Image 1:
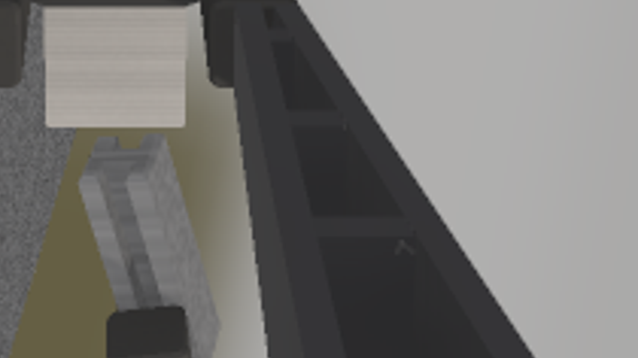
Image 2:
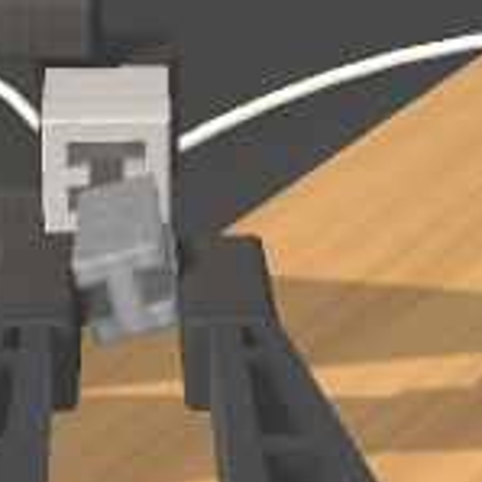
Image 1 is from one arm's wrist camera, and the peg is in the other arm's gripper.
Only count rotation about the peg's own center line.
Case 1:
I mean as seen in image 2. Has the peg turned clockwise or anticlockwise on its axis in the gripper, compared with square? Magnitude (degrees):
anticlockwise, 15.6°

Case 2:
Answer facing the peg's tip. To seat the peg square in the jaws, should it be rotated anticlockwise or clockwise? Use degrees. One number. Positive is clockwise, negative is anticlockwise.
-15.6

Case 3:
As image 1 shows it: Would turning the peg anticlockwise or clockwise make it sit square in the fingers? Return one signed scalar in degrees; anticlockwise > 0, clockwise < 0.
15.6

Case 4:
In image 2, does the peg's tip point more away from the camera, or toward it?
away

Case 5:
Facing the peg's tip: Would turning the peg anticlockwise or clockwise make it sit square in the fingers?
anticlockwise
